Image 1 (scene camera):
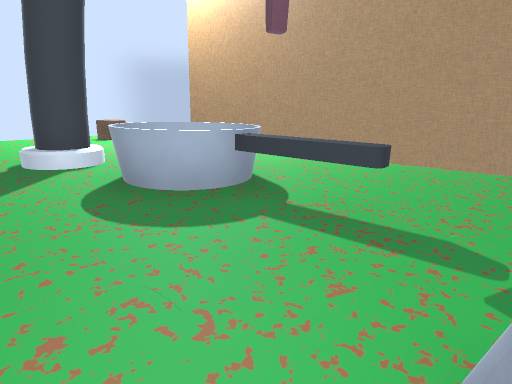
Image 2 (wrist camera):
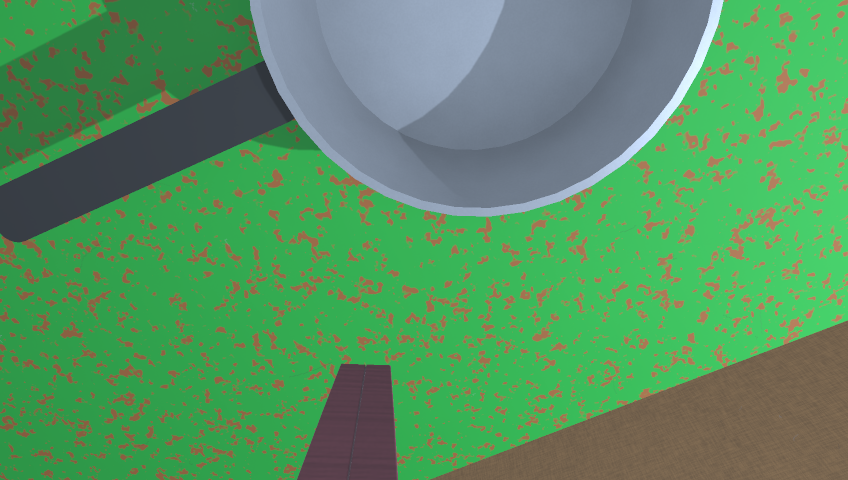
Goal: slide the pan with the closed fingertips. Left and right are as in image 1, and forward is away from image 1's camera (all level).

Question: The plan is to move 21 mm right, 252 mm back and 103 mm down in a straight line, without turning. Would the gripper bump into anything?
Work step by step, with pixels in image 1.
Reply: Path of the gripper's tip: (276, 33) to (378, 206)
Height above the table: 145 mm to 42 mm
Nothing is in the way.
Answer: No
